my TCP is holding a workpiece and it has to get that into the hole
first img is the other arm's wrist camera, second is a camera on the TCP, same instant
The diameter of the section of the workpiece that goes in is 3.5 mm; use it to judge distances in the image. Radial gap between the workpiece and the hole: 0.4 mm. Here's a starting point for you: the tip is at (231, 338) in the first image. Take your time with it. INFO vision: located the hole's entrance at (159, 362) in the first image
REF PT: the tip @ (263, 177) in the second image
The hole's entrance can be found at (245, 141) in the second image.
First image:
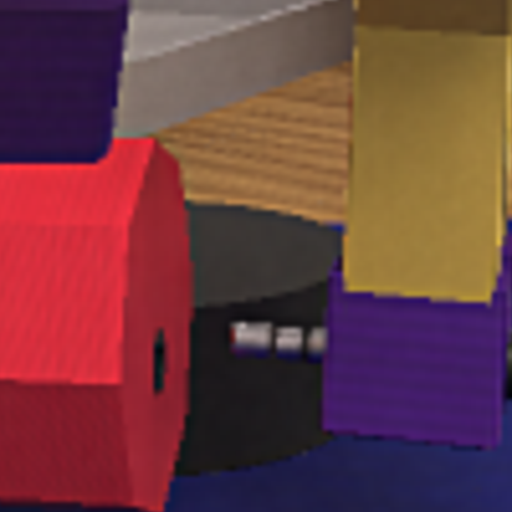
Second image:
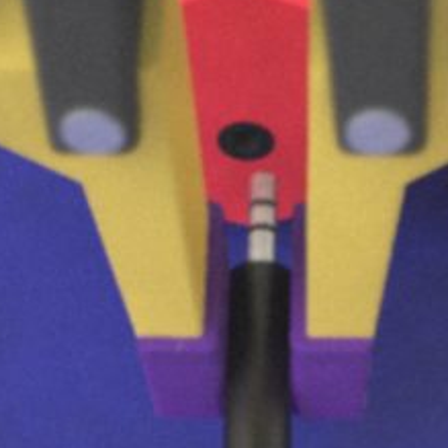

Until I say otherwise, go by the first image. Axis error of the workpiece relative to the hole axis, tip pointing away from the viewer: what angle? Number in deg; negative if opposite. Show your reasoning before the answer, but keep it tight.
If it were straight, the workpiece would be seen about 81° from end-on
It's seen about 83° from end-on
Its rear end leans 83 - 81 = 2° away from the viewer, so its tip points toward the viewer
=> -2
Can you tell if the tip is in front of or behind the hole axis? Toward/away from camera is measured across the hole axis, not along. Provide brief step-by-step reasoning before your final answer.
The first image: tip at (231, 338), hole at (159, 362)
The second image: tip at (263, 177), hole at (245, 141)
Let g be the gap along the axis, d the offset away from the first image's camera, and s the offset downward in the first image
s ≈ -2.9 mm
In the first image it looks 7.8 mm out along the axis: 0.98 g + 0.18 d = 7.8
In the second image it looks 2.4 mm across the axis (right is positive): 0.98 d - 0.2 s = 2.4
Solving: g = 7.6 mm, d = 1.9 mm
=> behind
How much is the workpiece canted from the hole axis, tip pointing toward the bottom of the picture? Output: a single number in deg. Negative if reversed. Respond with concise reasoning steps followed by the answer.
Tip at (231, 338)
10 mm back along its center line: (323, 347)
If it were straight, that would be at (323, 342)
The difference has a component of 5.0 px toward the bottom of the picture
At about 9.23 px/mm, that's 5.0 / 9.23 = 0.5 mm
Its rear end leans asin(0.5 / 10) = 3° that way, so its tip points toward the top of the picture
=> -3
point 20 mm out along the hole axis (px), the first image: (342, 370)
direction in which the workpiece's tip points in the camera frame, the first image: [-0.97, -0.07, 0.25]
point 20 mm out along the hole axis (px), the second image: (237, 272)
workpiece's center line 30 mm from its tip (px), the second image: (258, 401)
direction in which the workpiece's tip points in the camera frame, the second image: [0.01, -0.90, 0.43]
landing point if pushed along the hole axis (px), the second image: (266, 129)
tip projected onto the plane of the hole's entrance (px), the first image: (163, 335)
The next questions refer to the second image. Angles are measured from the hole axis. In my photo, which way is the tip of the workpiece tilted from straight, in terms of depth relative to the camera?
Toward the camera
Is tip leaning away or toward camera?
toward
